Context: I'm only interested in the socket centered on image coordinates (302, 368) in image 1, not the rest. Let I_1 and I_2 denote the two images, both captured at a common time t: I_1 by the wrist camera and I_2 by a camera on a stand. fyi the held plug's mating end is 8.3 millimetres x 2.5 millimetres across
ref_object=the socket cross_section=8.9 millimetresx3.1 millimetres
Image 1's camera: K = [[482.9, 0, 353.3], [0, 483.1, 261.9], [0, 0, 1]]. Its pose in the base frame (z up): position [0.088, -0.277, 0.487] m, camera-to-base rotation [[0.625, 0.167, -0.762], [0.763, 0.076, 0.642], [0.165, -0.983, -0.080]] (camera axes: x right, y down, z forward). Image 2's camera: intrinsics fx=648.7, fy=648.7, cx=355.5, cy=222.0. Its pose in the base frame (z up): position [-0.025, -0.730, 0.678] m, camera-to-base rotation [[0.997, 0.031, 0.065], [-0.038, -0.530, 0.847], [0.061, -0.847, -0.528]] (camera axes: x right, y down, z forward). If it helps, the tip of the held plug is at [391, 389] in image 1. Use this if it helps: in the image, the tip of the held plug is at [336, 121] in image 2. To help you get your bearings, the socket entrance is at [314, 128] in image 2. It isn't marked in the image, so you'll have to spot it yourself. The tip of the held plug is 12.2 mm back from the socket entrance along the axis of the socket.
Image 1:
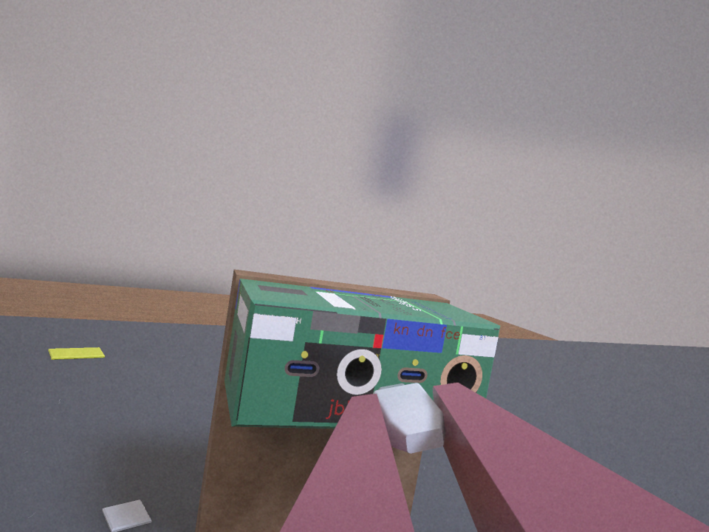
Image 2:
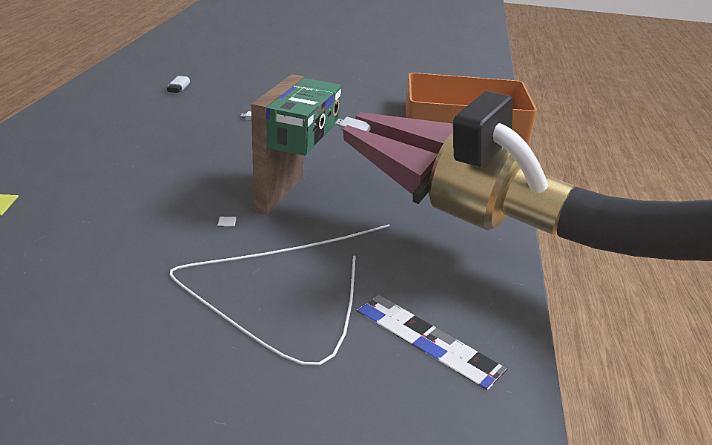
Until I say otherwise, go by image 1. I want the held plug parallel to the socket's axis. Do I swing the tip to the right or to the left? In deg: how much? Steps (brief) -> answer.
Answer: Tip at [391, 389]
30 mm back along its center line: [421, 436]
If it were straight, that would be at [440, 437]
The difference has a component of 18.2 px to the left
At about 3.92 px/mm, that's 18.2 / 3.92 = 4.6 mm
Its back end leans asin(4.6 / 30) = 9° that way, so its tip points to the right
Answer: 9° left
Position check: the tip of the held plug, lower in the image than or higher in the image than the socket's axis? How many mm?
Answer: 4.7 mm lower
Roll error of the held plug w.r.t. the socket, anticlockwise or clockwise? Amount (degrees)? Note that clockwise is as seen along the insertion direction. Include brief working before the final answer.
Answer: Across its tip, its midline runs from [377, 391] to [404, 386]
Matched to the socket, that would run from [377, 387] to [404, 390]
So it's rolled about 17° anticlockwise
Answer: 17° anticlockwise
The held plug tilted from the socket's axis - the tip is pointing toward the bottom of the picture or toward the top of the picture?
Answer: Down
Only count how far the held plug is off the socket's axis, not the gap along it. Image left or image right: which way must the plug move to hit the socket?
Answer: Image left
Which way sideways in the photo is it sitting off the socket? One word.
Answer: right
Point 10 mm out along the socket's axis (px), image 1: [309, 380]
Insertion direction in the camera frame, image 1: [-0.31, -0.13, 0.94]
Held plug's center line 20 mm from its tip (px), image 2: [356, 127]
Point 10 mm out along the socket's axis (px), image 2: [325, 130]
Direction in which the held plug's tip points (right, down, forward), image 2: [-0.88, -0.29, 0.37]
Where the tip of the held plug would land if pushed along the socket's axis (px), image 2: [324, 119]
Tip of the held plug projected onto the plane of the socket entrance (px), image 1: [376, 374]
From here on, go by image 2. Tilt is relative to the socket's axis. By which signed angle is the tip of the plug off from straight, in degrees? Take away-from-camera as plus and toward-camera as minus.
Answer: +8°
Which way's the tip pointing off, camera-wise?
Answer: Away from the camera.
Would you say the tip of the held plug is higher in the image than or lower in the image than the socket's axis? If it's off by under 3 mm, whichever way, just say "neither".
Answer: Higher
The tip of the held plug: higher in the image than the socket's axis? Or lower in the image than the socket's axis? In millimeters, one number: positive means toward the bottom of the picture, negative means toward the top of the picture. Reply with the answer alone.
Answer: -9.8
